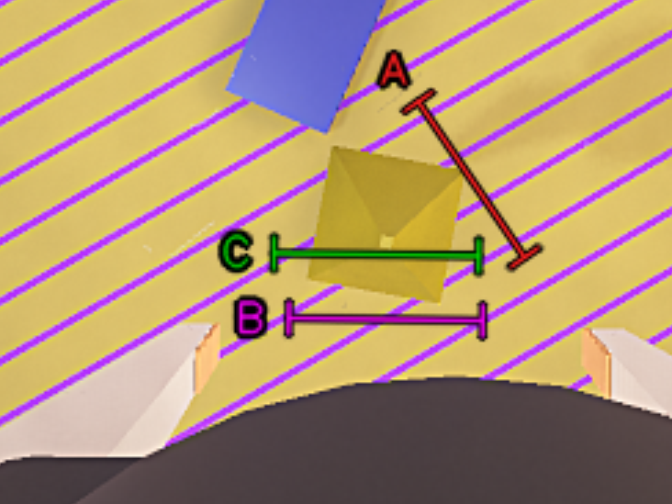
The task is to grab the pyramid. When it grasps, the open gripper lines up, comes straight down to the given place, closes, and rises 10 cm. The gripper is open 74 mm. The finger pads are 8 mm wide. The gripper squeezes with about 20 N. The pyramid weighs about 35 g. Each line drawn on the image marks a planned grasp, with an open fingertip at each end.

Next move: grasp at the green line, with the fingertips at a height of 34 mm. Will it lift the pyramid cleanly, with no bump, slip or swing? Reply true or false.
false
